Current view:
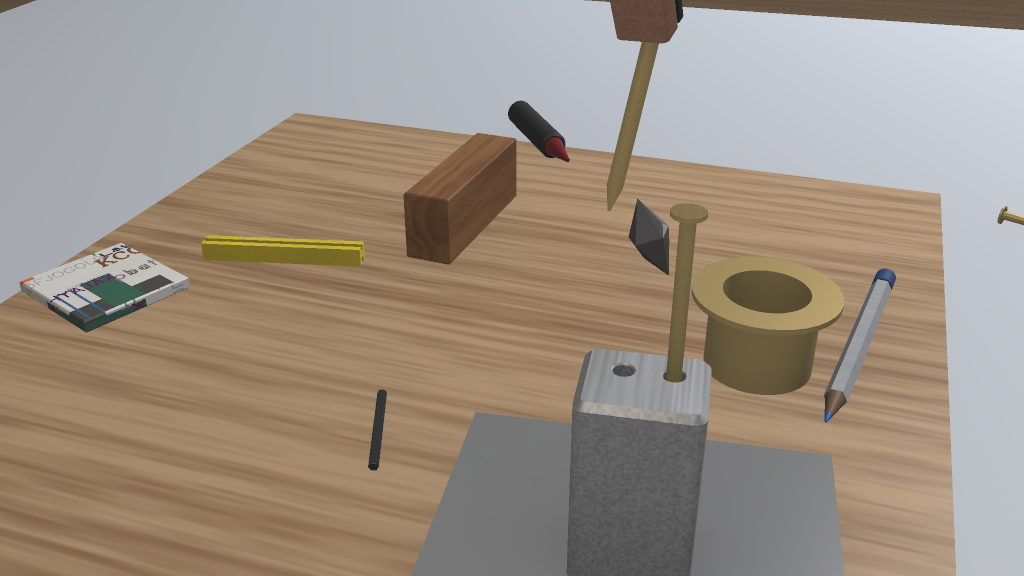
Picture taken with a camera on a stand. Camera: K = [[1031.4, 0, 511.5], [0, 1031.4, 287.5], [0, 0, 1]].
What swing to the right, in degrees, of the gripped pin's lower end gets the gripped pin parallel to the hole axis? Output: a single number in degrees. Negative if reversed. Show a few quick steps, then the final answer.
Lower end at (608, 211)
30 mm back along its center line: (643, 68)
If it were straight, that would be at (615, 72)
The difference has a component of 28.0 px to the right
At about 5.03 px/mm, that's 28.0 / 5.03 = 5.6 mm
Its top leans asin(5.6 / 30) = 11° that way, so its lower end points to the left
Answer: 11
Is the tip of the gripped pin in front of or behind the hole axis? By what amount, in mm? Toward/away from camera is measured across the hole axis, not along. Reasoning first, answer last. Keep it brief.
Lower end at (608, 211), hole at (623, 369)
Gap along the axis ≈ 37.9 mm
Pushed straight in, it lands at (601, 361)
Its miss has a component of 6.4 px away from the viewer
Scale that way ≈ 2.44 px/mm
Offset = 6.4 / 2.44 = 2.6 mm
Answer: Behind, 2.6 mm
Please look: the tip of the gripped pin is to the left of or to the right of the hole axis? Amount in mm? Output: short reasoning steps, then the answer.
Lower end at (608, 211), hole at (623, 369)
Gap along the axis ≈ 37.9 mm
Pushed straight in, it lands at (601, 361)
Its miss has a component of 22.5 px to the left
Scale that way ≈ 4.43 px/mm
Offset = 22.5 / 4.43 = 5.1 mm
Answer: Left, 5.1 mm
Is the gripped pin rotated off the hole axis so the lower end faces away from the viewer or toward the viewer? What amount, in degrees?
Toward, 18°
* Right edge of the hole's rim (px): (634, 370)
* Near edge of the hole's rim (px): (623, 375)
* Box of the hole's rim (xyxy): [612, 363, 634, 375]
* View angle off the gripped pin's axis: 83°
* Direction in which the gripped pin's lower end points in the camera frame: [-0.22, 0.95, 0.21]
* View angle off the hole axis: 56°
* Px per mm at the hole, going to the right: 4.5
